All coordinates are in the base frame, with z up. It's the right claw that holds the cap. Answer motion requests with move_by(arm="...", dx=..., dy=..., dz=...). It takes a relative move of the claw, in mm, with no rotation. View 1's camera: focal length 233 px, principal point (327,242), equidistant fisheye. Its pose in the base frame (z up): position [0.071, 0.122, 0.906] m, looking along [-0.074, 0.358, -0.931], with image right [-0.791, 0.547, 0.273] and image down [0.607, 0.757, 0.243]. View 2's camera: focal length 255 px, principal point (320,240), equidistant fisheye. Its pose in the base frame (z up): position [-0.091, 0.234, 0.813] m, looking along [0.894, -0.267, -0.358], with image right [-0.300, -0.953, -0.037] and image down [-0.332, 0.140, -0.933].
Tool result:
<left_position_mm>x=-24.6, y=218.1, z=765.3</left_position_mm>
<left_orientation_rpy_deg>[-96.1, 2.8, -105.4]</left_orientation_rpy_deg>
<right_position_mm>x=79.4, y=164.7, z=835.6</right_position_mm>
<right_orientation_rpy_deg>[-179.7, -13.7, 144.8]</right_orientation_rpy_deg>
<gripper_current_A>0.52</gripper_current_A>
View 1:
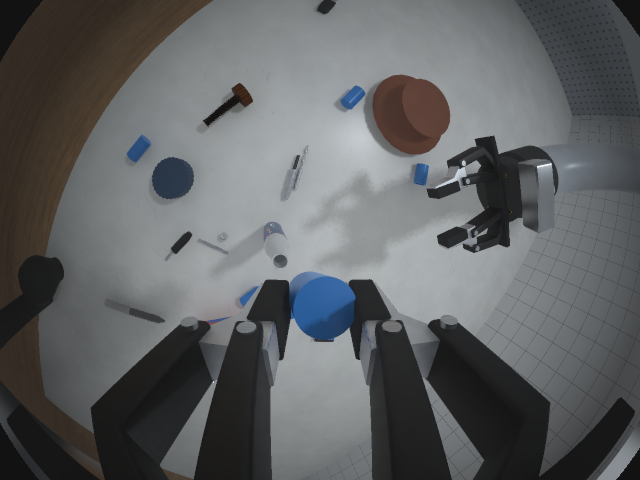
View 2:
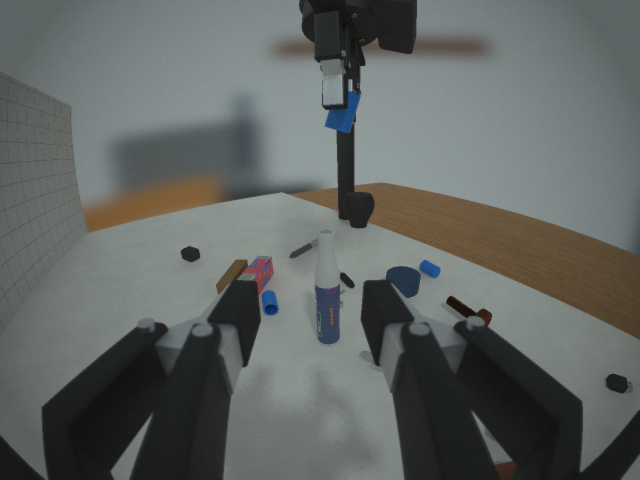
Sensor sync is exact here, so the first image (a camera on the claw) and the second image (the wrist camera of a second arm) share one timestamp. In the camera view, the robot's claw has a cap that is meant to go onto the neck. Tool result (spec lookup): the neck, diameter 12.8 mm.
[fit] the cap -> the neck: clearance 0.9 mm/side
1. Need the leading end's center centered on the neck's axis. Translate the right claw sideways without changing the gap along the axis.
move_by(arm="right", dx=11.8, dy=6.9, dz=0.0)
